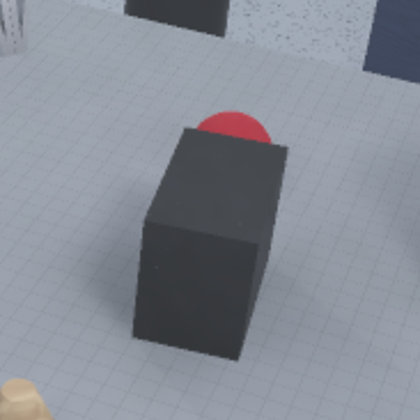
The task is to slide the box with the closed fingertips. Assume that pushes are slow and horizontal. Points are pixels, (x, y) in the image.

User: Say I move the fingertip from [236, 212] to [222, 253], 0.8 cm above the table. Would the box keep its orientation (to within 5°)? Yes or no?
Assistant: Yes
